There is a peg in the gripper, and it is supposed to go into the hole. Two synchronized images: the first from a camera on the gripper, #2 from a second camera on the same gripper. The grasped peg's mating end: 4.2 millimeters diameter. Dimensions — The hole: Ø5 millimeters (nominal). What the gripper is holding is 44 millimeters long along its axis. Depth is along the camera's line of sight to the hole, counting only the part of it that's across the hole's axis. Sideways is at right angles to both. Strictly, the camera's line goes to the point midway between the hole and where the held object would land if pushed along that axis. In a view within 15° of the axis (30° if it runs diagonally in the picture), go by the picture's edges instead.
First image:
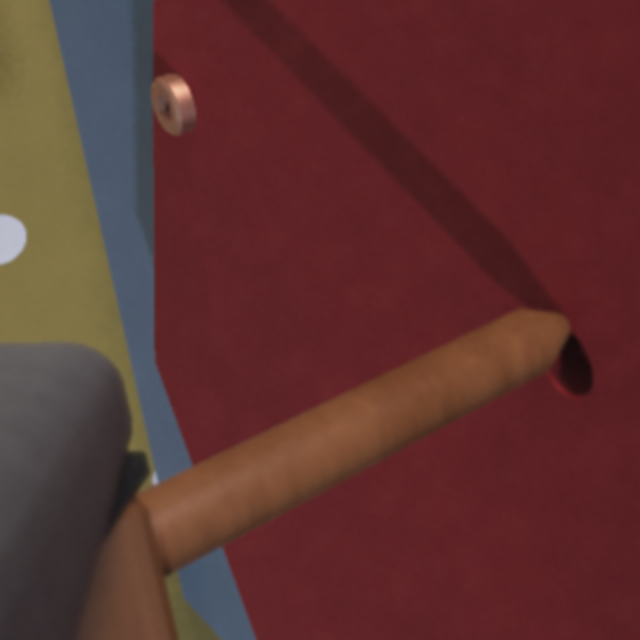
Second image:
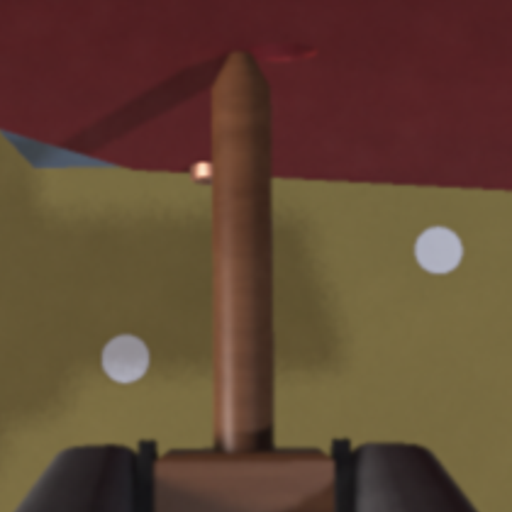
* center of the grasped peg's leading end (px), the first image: (561,325)
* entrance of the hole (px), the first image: (565,361)
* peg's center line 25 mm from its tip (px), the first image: (182,519)
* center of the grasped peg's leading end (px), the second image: (241,54)
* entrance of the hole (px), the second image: (280,52)
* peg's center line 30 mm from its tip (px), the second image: (244,479)
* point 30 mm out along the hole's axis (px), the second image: (285,476)
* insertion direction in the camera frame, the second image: [-0.01, -0.99, 0.14]
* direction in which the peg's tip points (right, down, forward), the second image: [-0.01, -0.99, 0.14]
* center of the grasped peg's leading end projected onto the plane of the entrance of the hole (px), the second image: (241,52)
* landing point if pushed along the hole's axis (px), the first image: (563,324)

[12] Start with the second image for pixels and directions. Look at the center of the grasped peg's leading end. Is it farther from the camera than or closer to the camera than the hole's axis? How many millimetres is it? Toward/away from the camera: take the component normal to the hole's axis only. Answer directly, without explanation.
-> 0 mm

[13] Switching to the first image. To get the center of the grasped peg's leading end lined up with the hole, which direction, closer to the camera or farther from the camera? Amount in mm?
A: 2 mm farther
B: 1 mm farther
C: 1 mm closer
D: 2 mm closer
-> A

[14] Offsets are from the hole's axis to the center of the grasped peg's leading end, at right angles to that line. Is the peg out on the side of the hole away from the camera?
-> No
